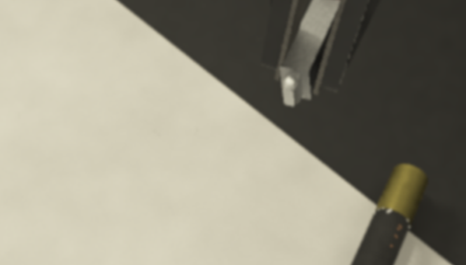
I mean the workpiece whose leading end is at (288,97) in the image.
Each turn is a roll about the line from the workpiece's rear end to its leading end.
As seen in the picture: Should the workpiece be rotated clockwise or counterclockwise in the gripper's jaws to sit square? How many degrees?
14° clockwise
